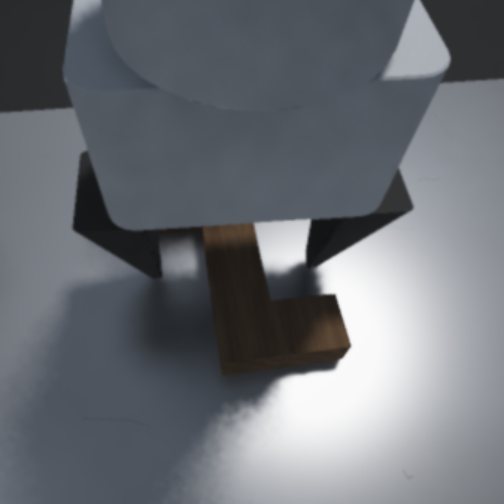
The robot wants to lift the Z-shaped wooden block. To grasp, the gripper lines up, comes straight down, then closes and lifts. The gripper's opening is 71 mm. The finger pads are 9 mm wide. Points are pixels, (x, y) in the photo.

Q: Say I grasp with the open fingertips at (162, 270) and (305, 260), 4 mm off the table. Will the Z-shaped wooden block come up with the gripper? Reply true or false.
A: true
